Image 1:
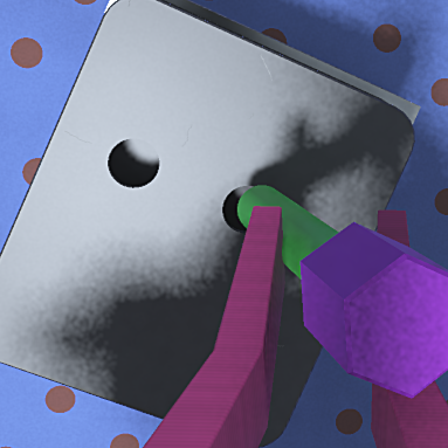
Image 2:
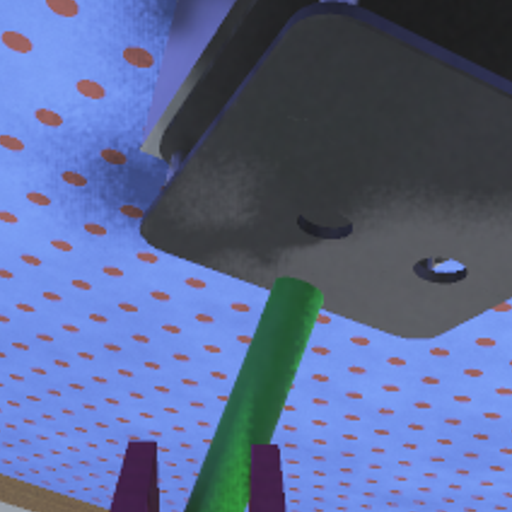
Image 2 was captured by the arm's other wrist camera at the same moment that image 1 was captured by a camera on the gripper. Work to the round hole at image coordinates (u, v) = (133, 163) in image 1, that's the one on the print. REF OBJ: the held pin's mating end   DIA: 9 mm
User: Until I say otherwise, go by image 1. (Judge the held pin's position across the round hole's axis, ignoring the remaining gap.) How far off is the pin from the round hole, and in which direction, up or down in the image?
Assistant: 8 mm down
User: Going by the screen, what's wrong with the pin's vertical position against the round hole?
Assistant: It's low
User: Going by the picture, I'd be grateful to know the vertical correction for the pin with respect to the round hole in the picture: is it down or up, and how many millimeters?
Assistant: Up, 8 mm
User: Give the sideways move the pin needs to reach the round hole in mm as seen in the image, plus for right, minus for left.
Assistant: -24 mm
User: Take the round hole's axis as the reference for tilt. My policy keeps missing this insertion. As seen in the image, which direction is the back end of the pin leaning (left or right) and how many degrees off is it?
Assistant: Right, 10 degrees
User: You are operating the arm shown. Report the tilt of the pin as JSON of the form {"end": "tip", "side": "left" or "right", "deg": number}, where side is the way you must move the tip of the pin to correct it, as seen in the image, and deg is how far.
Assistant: {"end": "tip", "side": "right", "deg": 10}
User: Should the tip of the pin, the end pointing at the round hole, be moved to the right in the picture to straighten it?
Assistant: Yes
